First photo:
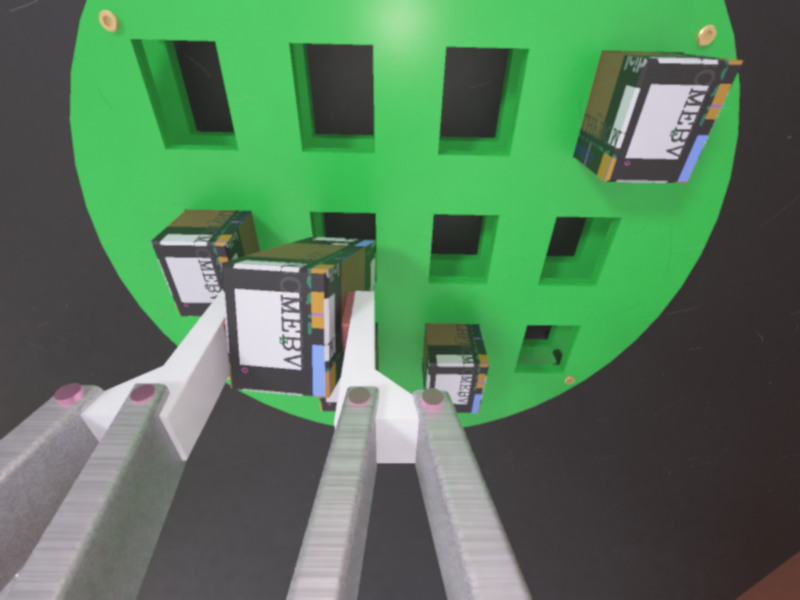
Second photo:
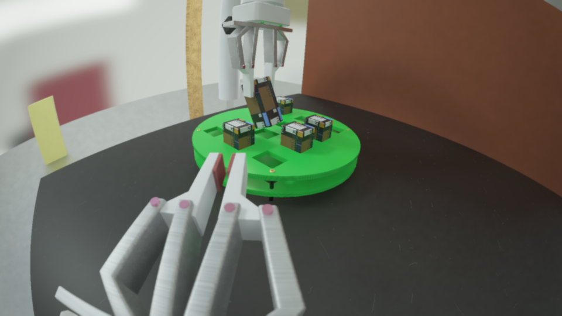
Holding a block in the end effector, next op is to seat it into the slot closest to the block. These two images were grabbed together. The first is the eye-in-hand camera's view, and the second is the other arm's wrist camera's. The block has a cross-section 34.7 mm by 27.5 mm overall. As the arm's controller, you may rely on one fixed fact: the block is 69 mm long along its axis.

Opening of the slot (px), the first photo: (345, 249)
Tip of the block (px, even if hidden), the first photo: (342, 279)
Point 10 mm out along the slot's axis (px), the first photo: (342, 260)
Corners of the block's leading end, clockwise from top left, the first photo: (313, 239), (373, 242), (371, 318), (314, 314)
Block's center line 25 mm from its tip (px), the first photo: (325, 293)
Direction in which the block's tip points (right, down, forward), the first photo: [0.11, -0.25, 0.96]
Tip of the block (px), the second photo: (269, 124)
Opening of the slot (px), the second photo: (265, 133)
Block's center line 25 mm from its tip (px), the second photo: (263, 109)
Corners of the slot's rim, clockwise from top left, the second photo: (251, 132), (264, 127), (280, 134), (267, 139)
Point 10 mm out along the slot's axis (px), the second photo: (265, 127)
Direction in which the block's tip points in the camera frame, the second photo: [0.29, 0.90, 0.33]
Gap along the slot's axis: 1.53 cm
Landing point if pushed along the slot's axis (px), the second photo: (268, 134)
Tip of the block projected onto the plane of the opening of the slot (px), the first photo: (346, 261)
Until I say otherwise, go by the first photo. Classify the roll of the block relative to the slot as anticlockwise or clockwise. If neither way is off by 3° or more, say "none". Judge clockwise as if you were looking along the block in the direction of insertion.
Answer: none
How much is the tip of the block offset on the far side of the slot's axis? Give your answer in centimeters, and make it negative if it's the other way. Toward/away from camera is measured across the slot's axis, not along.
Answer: 0.59
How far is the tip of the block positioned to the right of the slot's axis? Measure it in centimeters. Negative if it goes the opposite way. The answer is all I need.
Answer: 0.19
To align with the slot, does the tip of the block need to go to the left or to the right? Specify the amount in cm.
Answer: 0.19 cm left
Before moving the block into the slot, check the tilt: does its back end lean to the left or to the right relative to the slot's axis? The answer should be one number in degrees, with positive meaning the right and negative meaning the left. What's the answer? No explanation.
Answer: -12
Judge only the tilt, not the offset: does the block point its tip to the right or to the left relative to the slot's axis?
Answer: Right
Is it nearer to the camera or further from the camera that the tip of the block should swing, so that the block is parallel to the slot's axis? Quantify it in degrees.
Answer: 19° nearer
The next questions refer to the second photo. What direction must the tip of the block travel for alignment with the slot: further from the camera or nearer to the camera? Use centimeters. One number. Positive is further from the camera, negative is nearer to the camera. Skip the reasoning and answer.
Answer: 0.40
